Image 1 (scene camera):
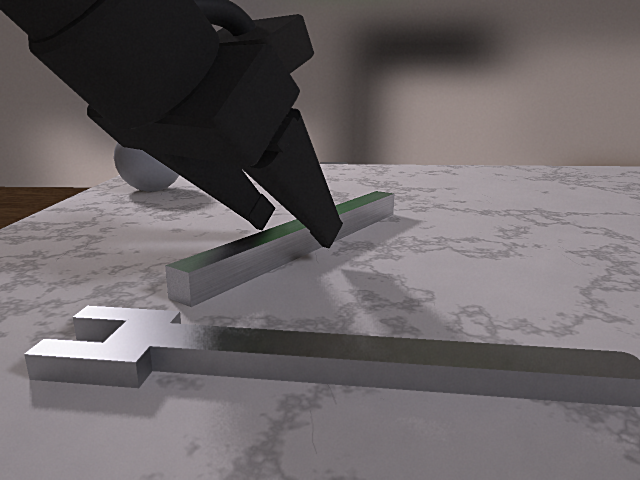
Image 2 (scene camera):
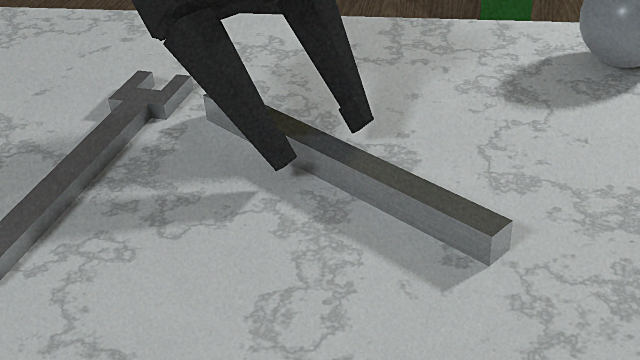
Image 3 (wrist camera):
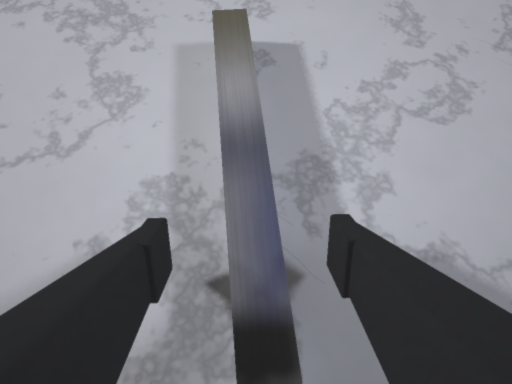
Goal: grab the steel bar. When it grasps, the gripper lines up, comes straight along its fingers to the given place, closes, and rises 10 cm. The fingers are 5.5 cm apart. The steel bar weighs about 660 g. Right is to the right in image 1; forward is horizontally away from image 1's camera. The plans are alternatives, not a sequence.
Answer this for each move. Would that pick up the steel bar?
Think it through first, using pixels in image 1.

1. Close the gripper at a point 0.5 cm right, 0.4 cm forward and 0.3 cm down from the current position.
Open fingertips: (276, 222) and (334, 236)
Their height above the table: 1.4 cm
Way in: clear.
The fingers overlap it by 1.6 cm from their tips.
Width at the pads: 1.9 cm
Once gripped, the pads press on it about 5° from head-on.
Weight: about 660 g
Center of mass: (308, 233)
The pads can hold that.
Answer: Yes.

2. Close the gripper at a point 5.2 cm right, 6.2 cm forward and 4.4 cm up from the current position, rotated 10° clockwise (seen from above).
Open fingertips: (341, 148) and (392, 155)
Their height above the table: 6.1 cm
Way in: clear.
Between the pads: nothing. They close 5.1 cm to the side of it.
Answer: No.
